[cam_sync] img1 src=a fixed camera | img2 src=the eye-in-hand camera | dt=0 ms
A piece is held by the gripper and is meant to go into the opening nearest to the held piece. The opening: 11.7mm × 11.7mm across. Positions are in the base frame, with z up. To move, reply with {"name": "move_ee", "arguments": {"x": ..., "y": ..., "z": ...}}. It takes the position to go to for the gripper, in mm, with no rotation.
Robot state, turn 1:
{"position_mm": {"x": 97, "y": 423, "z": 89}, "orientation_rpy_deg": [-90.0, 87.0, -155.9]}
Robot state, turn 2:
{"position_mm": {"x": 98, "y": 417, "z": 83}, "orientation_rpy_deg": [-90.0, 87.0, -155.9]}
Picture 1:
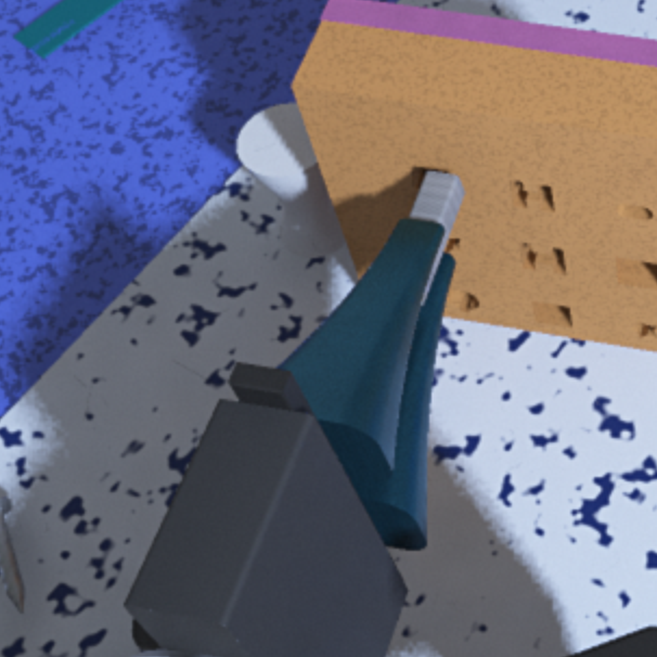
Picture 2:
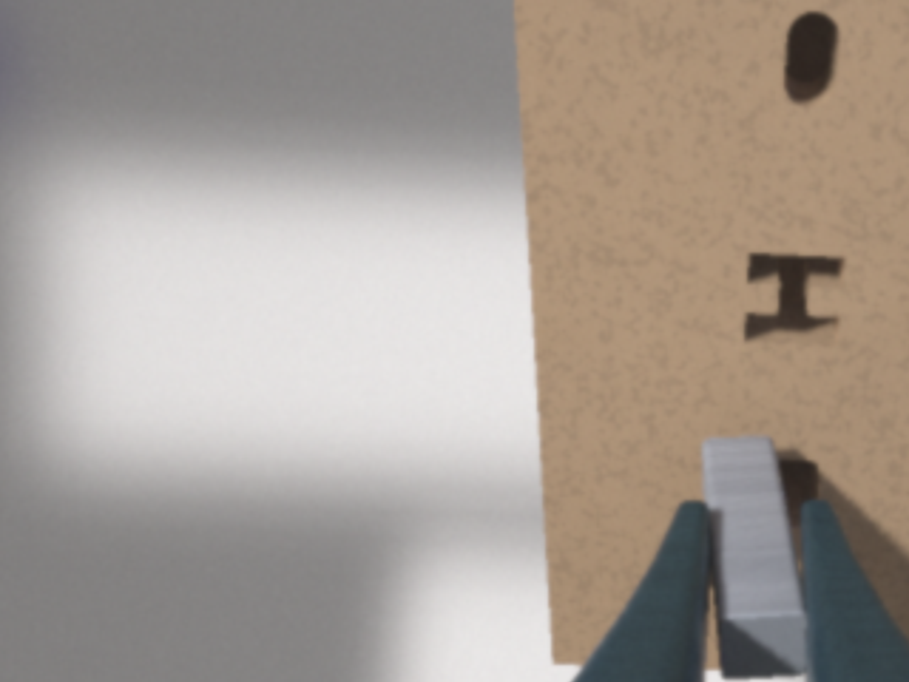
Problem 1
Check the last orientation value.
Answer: [-90.0, 87.0, -155.9]
